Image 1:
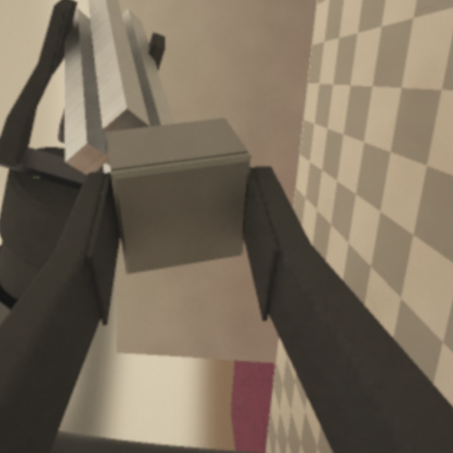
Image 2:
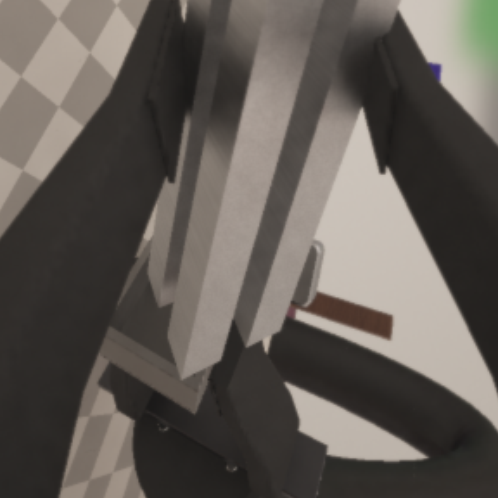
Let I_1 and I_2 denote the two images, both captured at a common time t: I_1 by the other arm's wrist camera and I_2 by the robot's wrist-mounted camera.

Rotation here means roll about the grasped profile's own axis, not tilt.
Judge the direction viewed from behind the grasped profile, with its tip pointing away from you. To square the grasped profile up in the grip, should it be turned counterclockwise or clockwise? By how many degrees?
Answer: Clockwise, 28 degrees
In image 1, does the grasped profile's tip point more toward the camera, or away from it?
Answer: Toward
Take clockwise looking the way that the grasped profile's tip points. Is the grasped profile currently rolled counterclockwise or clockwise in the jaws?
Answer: Counterclockwise
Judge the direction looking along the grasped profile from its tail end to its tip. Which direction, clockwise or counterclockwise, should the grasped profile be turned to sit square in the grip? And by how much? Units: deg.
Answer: Clockwise, 28 degrees
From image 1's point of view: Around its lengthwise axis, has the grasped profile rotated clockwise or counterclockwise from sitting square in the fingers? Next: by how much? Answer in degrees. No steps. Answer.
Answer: Clockwise, 28 degrees
